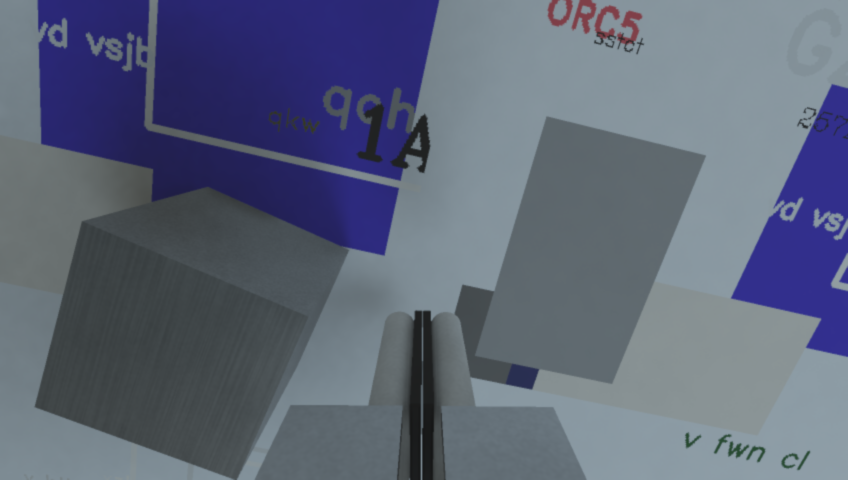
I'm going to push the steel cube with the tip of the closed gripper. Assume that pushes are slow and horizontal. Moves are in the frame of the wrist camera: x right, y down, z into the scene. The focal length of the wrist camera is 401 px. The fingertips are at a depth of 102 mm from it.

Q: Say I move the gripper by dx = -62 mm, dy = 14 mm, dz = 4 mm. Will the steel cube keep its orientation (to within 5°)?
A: No.
